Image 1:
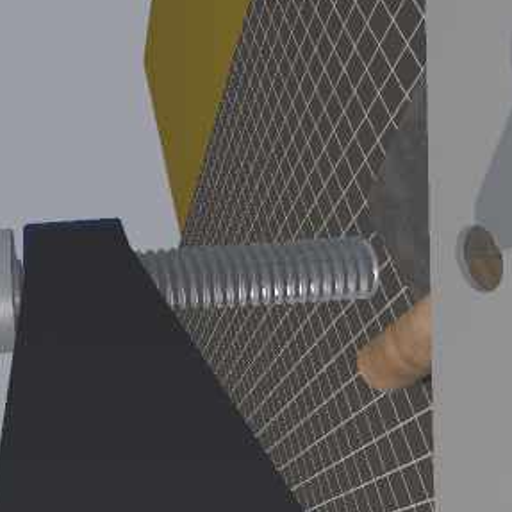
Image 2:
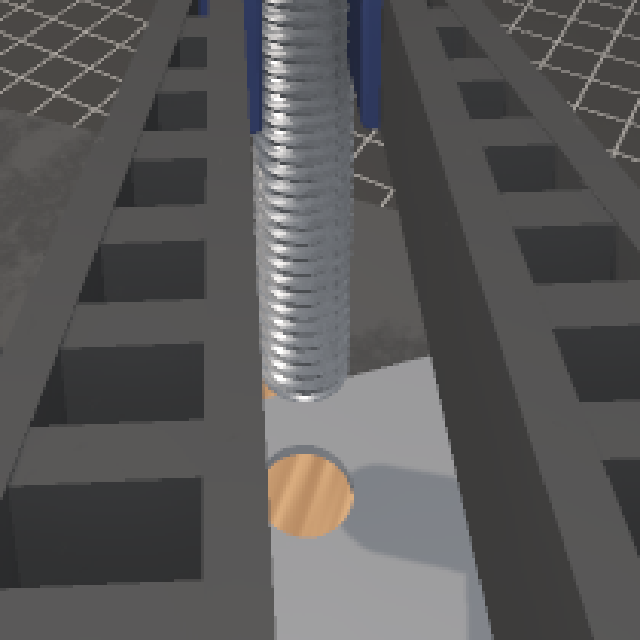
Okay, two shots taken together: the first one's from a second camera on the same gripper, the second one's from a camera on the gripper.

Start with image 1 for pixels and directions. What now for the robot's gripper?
It's lined up and straight, so slide it straight in.
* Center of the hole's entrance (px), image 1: (477, 258)
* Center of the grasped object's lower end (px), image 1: (364, 266)
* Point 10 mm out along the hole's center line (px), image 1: (425, 261)
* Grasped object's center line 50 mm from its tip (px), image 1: (101, 283)
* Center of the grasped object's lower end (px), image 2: (303, 364)
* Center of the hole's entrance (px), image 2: (305, 489)
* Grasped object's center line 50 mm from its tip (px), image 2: (301, 20)
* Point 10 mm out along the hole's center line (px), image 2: (304, 433)
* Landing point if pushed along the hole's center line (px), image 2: (304, 491)
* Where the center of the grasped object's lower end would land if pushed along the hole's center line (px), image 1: (478, 259)
